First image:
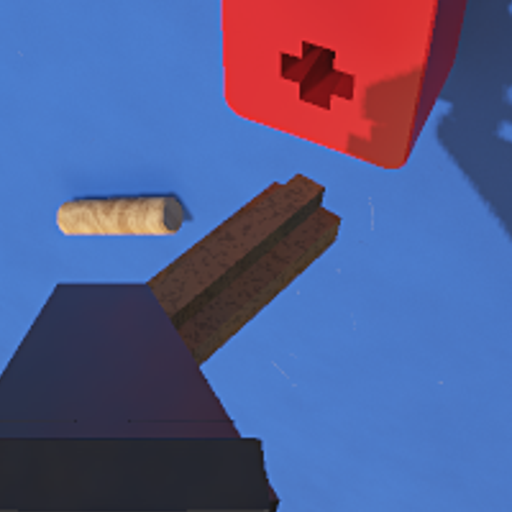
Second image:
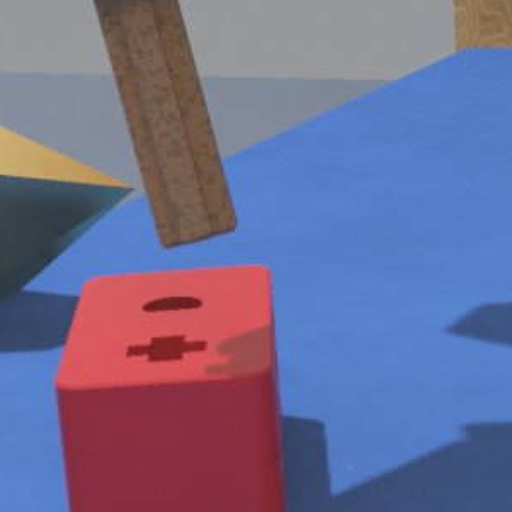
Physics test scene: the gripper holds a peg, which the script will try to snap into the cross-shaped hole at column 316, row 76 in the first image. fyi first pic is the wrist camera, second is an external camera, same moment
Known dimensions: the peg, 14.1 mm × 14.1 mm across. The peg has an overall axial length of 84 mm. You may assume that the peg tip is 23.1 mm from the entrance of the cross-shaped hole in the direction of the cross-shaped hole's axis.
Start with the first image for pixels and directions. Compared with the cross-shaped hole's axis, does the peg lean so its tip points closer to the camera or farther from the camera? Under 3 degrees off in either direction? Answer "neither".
farther
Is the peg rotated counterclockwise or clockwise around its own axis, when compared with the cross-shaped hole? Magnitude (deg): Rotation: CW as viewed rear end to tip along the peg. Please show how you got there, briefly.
Across its tip, its midline runs from (280, 193) to (337, 224)
Matched to the cross-shaped hole, that would run from (280, 193) to (337, 224)
So it's rolled about 0°
So: 0 degrees
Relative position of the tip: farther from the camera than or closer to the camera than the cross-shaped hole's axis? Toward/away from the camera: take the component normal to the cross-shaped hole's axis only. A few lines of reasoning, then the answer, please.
The first image: tip at (308, 208), cross-shaped hole at (316, 76)
The second image: tip at (200, 240), cross-shaped hole at (166, 348)
Let g be the gap along the axis, d the offset away from the first image's camera, and s the offset to the right in the first image
s ≈ 11.2 mm
In the first image it looks 20.5 mm out along the axis: 0.7 g + 0.71 d - 0.03 s = 20.5
In the second image it looks 18.8 mm out along the axis: 0.95 g - 0.29 d - 0.12 s = 18.8
Solving: g = 23.2 mm, d = 6.5 mm
So: farther
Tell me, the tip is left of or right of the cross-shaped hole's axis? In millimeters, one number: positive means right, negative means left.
11.2
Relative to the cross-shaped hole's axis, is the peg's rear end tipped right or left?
left
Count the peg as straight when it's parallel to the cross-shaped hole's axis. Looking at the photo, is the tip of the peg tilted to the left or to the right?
To the right.
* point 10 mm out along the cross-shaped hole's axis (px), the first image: (295, 108)
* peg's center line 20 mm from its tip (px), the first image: (242, 264)
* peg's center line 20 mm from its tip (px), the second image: (171, 131)
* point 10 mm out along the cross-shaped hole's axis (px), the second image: (161, 297)
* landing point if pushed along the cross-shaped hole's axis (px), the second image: (211, 361)
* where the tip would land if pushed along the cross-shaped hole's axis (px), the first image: (354, 127)
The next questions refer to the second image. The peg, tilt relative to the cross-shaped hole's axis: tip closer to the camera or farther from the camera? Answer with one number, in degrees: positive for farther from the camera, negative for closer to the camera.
-13
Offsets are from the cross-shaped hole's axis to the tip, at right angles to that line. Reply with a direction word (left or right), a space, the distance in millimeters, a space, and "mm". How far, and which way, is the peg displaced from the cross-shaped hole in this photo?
right 8.0 mm
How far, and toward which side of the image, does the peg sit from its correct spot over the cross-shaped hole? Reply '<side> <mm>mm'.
right 8.0mm
